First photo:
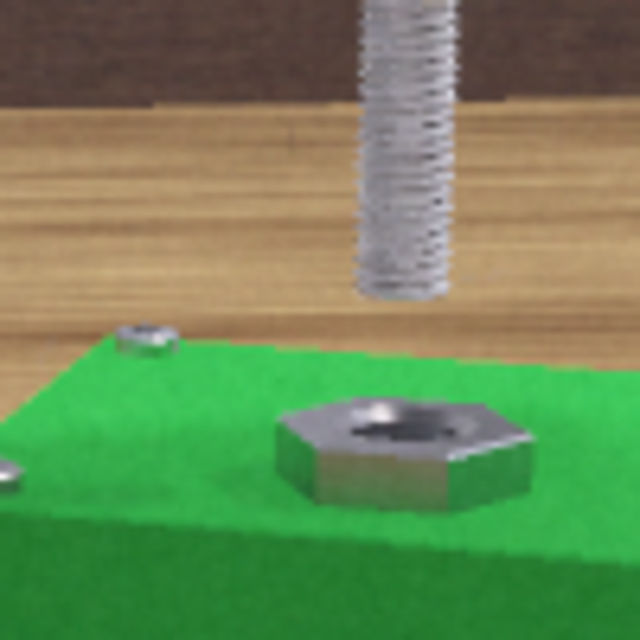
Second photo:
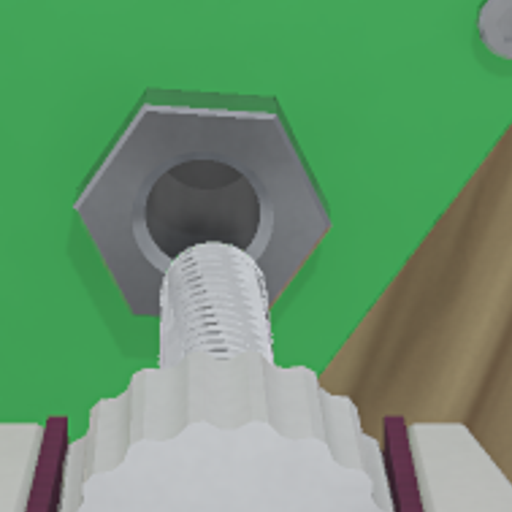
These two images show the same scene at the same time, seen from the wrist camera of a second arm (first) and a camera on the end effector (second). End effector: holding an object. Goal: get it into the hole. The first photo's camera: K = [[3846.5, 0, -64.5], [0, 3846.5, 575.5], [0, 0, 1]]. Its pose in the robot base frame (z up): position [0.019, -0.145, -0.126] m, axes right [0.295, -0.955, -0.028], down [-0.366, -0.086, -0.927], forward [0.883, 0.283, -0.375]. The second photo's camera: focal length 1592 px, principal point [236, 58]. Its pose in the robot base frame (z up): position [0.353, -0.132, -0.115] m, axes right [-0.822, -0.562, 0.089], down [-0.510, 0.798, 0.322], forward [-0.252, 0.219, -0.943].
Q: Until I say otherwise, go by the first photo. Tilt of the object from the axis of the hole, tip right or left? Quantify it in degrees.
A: Right, 0.6 degrees
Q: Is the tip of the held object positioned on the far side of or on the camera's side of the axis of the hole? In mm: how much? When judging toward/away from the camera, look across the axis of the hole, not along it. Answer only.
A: Camera's side, 1.4 mm
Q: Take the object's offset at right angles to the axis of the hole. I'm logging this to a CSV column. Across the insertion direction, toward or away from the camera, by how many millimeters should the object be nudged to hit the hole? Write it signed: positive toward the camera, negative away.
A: -1.4
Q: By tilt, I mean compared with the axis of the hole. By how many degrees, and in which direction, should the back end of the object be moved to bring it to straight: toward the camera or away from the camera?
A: 2.5°, away from the camera
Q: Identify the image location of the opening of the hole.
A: [404, 423]
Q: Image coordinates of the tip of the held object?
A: [401, 291]
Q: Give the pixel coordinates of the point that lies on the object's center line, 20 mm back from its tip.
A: [408, 47]
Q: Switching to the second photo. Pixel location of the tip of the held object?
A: [213, 288]
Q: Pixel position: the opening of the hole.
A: [202, 218]
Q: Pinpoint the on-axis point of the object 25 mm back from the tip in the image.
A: [222, 465]
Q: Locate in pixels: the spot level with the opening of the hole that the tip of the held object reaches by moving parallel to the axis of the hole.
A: [215, 232]
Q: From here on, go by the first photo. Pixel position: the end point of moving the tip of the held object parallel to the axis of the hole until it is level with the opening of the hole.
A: [396, 427]
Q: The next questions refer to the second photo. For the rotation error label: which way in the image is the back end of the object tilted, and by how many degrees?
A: Right, 2.1°
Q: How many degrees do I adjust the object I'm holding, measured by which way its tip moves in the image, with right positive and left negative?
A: 2.1°
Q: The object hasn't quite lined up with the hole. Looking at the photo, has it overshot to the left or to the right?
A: It has overshot to the right.
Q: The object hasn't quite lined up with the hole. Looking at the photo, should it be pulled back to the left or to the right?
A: It should be pulled back to the left.
